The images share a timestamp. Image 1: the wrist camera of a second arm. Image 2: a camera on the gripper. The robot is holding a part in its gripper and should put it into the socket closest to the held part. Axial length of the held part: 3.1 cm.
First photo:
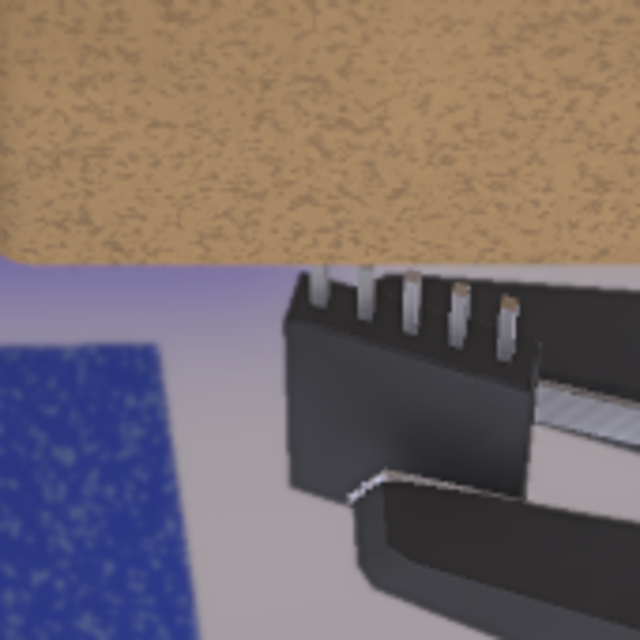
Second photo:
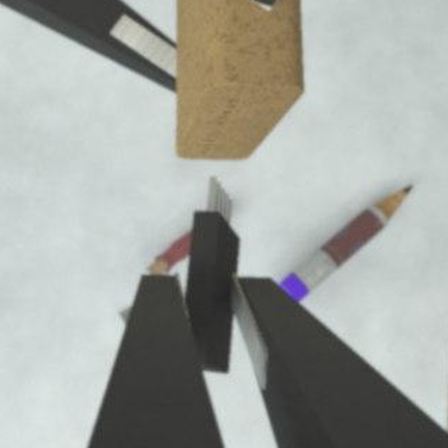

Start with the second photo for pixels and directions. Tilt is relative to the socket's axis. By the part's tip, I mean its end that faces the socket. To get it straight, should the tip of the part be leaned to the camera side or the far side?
Lean it 5° to the camera side.
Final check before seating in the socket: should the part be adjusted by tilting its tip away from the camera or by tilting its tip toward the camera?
It should be adjusted by tilting its tip 5° toward the camera.
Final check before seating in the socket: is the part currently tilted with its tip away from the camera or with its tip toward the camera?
It is tilted with its tip 5° away from the camera.
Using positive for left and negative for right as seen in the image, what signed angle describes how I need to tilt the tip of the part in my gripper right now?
6°
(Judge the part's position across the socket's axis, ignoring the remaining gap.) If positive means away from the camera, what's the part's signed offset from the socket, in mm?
+6 mm
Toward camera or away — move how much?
6 mm toward the camera.
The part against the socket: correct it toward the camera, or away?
toward the camera
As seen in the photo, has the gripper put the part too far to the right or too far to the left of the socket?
It has put it too far to the left.
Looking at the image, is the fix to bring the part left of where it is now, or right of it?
The fix is to bring it right.
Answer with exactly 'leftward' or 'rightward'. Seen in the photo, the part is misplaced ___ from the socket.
leftward
